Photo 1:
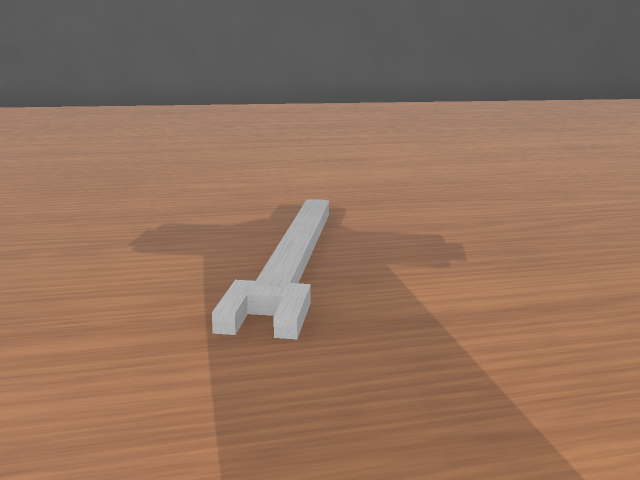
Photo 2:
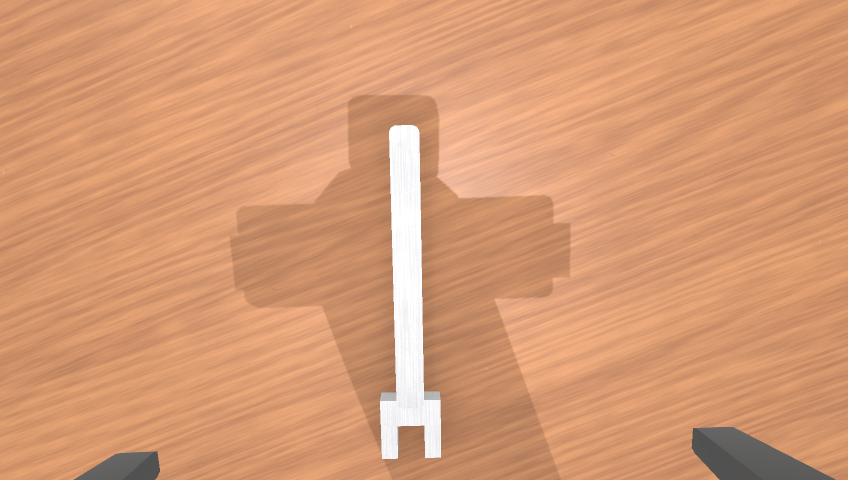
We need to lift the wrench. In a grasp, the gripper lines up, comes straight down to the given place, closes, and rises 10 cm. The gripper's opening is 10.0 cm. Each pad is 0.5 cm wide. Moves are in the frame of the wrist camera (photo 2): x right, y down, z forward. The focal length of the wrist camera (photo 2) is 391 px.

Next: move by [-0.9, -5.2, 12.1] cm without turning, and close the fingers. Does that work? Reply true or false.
true

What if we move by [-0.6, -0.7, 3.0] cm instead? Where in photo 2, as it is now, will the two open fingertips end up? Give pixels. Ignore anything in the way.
[210, 371] and [591, 356]

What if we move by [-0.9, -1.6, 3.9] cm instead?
[219, 326] and [567, 312]
